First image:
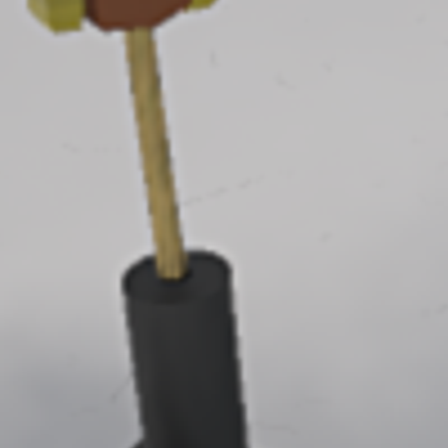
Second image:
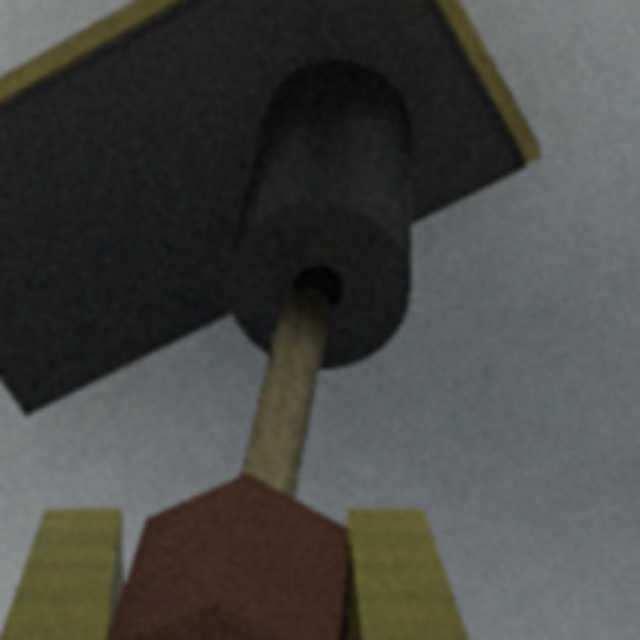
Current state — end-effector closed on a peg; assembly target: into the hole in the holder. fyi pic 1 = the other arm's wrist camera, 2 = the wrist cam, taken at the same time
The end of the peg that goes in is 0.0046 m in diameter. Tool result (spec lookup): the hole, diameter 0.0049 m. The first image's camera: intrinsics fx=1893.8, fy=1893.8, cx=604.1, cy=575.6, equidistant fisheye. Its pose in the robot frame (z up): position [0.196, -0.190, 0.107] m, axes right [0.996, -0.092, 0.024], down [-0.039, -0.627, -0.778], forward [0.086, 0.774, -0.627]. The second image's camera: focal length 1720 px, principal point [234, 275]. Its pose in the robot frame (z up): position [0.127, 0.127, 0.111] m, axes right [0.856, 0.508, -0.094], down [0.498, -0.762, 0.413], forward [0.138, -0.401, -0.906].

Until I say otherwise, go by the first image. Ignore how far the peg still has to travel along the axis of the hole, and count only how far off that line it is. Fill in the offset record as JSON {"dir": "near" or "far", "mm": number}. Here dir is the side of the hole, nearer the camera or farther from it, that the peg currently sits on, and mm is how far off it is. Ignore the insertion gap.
{"dir": "near", "mm": 1.8}
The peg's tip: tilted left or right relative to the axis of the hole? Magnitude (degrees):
2° right
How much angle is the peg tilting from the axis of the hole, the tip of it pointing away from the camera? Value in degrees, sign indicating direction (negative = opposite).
+1
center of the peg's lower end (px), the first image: [172, 270]
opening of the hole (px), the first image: [176, 275]
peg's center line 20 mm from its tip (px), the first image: [155, 154]
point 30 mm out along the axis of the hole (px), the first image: [157, 98]
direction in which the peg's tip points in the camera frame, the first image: [0.01, 0.77, 0.64]
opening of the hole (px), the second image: [318, 288]
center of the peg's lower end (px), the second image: [305, 310]
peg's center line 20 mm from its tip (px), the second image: [283, 413]
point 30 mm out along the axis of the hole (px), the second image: [299, 448]
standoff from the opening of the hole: 1.9 mm
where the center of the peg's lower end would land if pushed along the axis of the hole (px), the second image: [306, 301]
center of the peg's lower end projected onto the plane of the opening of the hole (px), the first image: [173, 281]
